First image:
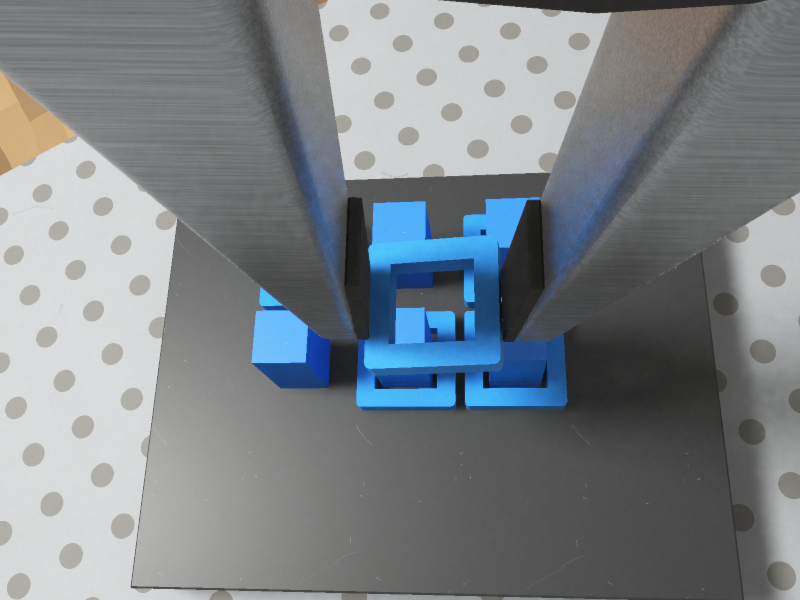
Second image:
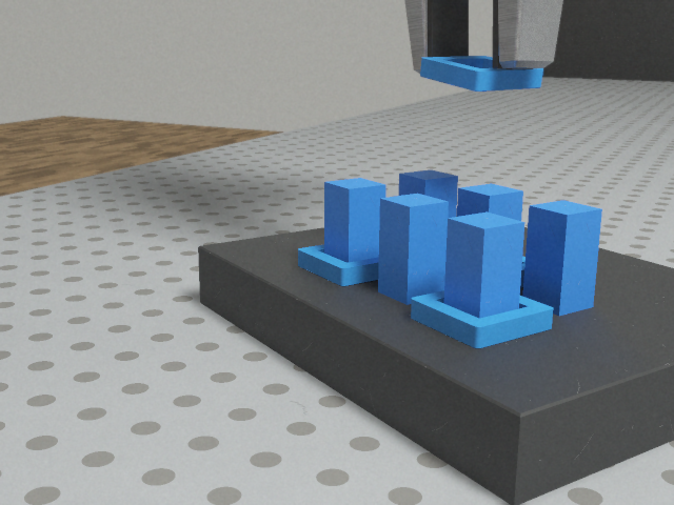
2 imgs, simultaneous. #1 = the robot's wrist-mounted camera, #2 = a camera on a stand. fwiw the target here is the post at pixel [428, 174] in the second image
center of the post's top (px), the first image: (517,332)
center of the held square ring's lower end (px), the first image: (436,310)
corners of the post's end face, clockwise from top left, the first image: (487,306), (544,305), (547,359), (489,360)
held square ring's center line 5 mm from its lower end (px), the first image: (432,302)
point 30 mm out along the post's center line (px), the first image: (521,292)
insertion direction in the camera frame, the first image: [0.11, 0.33, 0.94]
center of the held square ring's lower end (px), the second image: (479,82)
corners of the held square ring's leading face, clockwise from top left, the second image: (418,76), (482,73), (542,88), (476,92)
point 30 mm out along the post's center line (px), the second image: (431,86)
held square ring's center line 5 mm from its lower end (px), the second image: (481,66)
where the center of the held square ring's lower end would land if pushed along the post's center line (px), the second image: (474,181)
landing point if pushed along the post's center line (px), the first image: (445,351)
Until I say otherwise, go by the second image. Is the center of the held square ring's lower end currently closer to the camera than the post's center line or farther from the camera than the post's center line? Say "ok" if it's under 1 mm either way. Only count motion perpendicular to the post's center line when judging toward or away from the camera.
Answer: closer
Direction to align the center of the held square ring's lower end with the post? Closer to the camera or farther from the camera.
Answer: farther
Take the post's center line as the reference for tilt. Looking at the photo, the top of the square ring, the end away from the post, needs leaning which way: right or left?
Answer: left
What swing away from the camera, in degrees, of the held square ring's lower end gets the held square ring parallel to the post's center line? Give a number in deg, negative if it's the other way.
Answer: -4.9
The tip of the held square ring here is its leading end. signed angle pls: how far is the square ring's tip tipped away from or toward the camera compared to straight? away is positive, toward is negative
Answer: +4.9°
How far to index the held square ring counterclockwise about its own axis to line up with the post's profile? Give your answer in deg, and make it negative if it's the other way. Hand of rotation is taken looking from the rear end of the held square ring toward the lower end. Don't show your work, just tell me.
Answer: 0.0
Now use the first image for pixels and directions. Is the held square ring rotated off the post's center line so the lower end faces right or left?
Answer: right
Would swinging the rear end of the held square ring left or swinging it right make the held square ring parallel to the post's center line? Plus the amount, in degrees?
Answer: right, 6.2°
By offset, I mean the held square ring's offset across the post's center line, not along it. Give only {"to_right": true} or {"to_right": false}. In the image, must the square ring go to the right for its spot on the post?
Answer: {"to_right": true}
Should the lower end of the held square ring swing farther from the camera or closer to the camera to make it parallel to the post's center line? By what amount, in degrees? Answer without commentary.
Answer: farther, 0.5°
